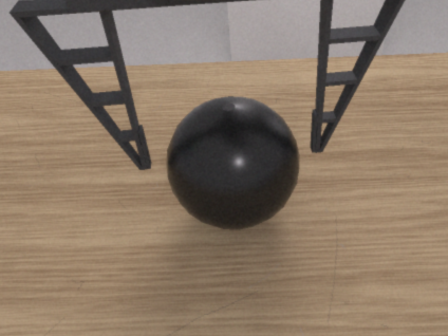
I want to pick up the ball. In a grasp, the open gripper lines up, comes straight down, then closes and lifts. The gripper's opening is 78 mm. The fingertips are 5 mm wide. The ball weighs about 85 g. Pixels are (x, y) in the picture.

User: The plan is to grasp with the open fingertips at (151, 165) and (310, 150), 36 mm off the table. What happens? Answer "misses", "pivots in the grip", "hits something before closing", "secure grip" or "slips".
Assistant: secure grip
